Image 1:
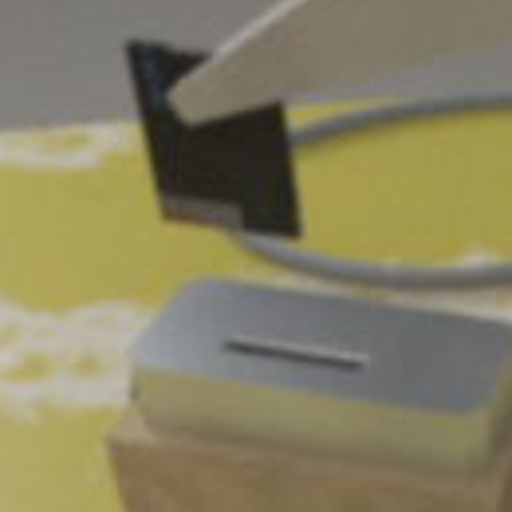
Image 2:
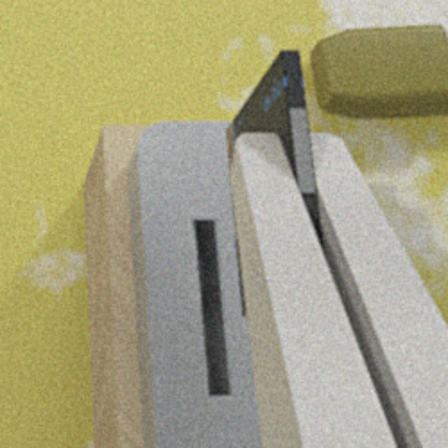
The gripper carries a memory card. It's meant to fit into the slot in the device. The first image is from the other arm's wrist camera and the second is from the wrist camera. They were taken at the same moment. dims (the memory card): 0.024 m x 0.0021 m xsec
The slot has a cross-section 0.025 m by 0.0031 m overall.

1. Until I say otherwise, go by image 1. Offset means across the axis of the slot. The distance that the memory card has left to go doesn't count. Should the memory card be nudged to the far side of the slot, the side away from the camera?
No
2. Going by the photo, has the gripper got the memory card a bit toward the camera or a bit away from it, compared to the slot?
A bit away from the camera, 3.6 mm.
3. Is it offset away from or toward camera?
Away
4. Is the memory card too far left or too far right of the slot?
left
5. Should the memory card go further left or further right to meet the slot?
right
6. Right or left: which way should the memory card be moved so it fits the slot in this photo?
right
